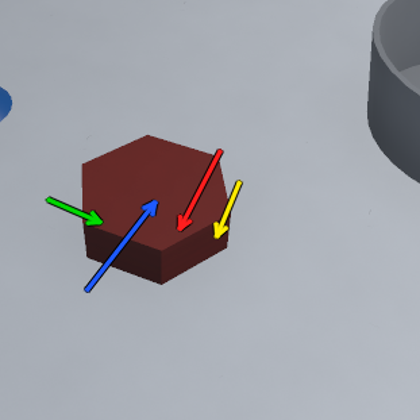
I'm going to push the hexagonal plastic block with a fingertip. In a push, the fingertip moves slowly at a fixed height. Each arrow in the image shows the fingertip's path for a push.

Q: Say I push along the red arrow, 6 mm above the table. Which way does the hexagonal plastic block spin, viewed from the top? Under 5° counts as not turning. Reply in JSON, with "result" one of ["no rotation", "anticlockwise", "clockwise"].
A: {"result": "clockwise"}
